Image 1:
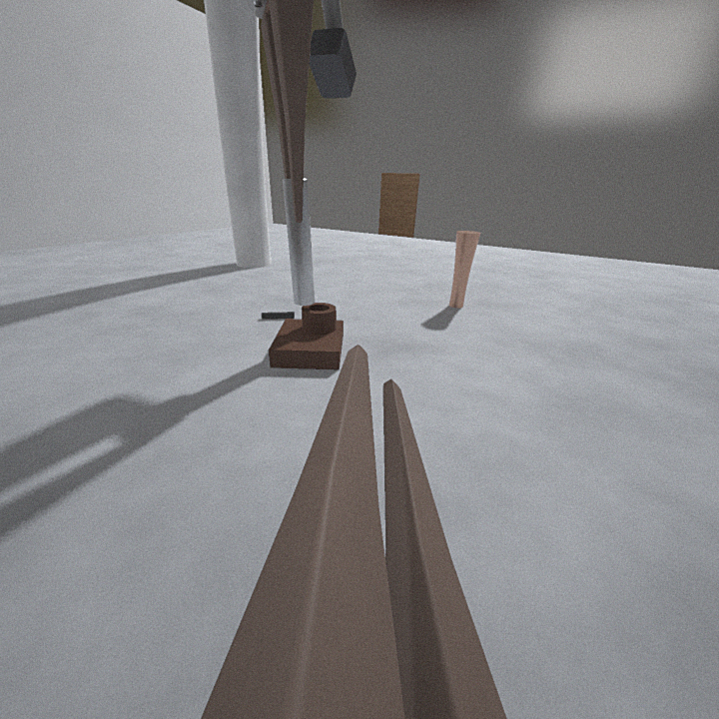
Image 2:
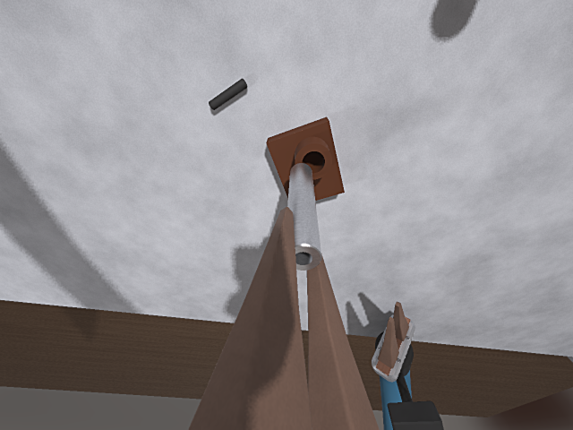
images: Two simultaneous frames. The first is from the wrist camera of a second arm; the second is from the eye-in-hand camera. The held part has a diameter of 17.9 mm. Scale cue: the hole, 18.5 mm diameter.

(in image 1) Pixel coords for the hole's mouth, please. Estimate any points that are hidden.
[318, 307]

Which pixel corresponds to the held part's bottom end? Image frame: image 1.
[304, 302]

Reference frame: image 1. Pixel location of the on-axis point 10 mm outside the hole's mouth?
[318, 296]

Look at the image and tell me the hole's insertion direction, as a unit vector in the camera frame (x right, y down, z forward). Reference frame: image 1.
[-0.03, 0.88, 0.47]

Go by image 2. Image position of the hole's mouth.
[313, 162]

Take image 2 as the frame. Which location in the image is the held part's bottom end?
[301, 173]

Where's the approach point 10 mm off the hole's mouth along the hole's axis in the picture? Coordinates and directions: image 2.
[314, 167]

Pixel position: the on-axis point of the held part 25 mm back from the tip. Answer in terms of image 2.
[301, 188]

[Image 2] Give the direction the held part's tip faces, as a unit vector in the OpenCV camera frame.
[0.03, -0.61, 0.79]

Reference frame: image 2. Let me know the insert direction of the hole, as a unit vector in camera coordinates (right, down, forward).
[0.01, -0.60, 0.80]

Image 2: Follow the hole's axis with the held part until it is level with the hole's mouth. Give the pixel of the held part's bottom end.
[300, 170]

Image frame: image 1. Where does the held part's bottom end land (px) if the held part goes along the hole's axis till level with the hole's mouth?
[304, 308]

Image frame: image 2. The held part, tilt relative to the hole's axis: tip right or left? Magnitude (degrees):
1 degree right

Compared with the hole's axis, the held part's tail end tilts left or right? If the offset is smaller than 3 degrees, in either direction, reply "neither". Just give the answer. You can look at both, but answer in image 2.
neither

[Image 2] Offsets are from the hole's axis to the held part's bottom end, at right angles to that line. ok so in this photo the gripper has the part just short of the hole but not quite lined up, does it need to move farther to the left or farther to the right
farther to the right

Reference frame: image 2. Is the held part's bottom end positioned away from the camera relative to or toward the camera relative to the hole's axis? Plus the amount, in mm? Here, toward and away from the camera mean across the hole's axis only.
5 mm away

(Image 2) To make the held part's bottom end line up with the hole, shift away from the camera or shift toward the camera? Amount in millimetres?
5 mm toward

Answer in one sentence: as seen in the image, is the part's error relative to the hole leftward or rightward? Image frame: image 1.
Its error is leftward.

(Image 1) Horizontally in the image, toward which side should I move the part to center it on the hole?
The right.
